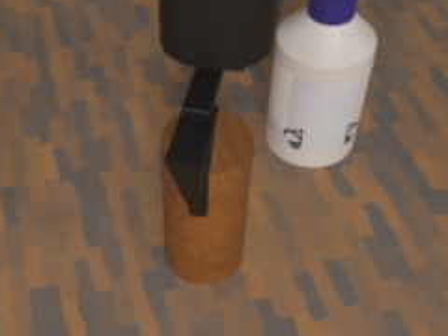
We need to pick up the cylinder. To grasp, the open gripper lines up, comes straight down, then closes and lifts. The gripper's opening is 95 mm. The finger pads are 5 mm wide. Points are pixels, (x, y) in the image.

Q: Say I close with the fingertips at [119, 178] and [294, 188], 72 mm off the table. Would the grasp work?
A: Yes.
